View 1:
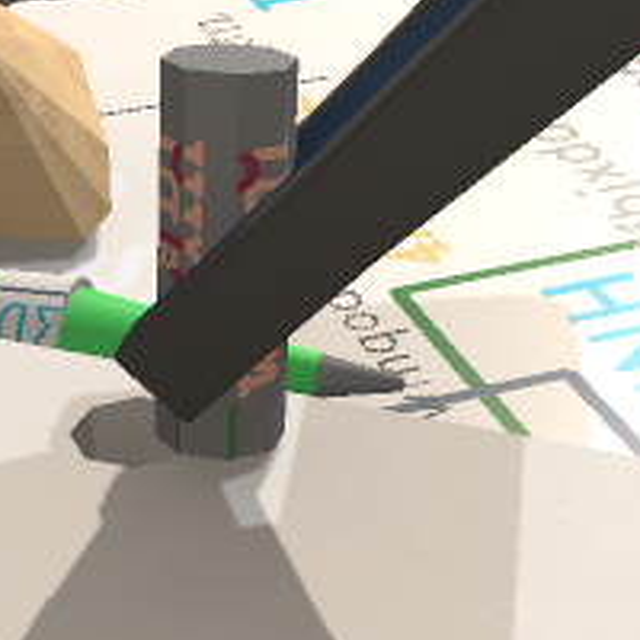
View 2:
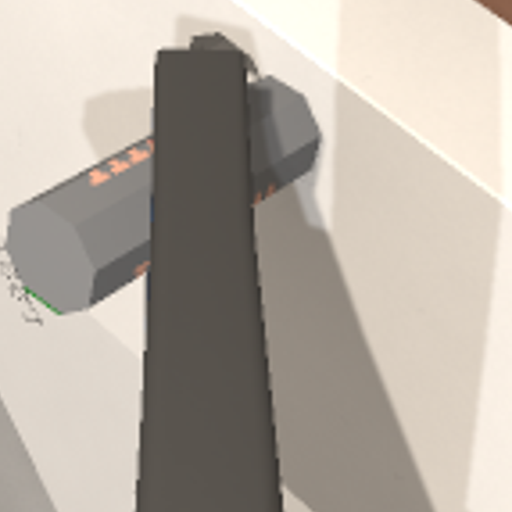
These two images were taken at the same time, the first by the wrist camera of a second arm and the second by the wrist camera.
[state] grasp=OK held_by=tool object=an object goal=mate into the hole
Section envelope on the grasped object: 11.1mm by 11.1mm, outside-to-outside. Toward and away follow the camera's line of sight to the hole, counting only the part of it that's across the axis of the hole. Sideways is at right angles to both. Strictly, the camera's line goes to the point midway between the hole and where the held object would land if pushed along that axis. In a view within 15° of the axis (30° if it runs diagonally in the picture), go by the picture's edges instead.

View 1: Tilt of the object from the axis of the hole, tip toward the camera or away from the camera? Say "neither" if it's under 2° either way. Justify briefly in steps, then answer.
If it were straight, the object would be seen about 58° from end-on
It's seen about 67° from end-on
Its tail end leans 67 - 58 = 9° away from the camera, so its tip points toward the camera
=> toward
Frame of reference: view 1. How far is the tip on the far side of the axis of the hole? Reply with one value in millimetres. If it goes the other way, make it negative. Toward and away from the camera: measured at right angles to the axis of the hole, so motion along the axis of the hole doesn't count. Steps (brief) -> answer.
View 1: tip at (220, 434), hole at (135, 431)
View 2: tip at (276, 127), hole at (226, 81)
Let g be the gap along the axis, d the offset away from view 1's camera, and s the offset to the right in view 1
s ≈ 7.7 mm
In view 1 it looks -0.8 mm out along the axis: 0.85 g + 0.53 d - 0.01 s = -0.8
In view 2 it looks -1.6 mm out along the axis: 0.81 g - 0.35 d - 0.47 s = -1.6
Solving: g = 1.1 mm, d = -3.2 mm
=> -3.2
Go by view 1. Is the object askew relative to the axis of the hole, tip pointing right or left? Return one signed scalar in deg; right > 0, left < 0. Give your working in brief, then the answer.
Tip at (220, 434)
30 mm back along its center line: (228, 117)
If it were straight, that would be at (206, 136)
The difference has a component of 24.3 px right
At about 11.6 px/mm, that's 24.3 / 11.6 = 2.1 mm
Its tail end leans asin(2.1 / 30) = 4° that way, so its tip points left
=> -4
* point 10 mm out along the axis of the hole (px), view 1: (129, 338)
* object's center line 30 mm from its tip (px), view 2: (87, 237)
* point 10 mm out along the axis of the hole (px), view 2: (164, 124)
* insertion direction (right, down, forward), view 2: [0.68, -0.49, 0.54]
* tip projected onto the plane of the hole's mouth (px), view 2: (283, 122)
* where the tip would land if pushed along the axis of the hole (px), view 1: (220, 444)
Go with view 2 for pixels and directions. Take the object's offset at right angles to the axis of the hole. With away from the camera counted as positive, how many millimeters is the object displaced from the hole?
-4.1 mm
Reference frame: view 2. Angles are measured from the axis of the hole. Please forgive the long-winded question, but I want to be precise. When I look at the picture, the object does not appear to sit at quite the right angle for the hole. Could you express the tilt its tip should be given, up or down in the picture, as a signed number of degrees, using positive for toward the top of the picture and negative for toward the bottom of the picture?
+5°
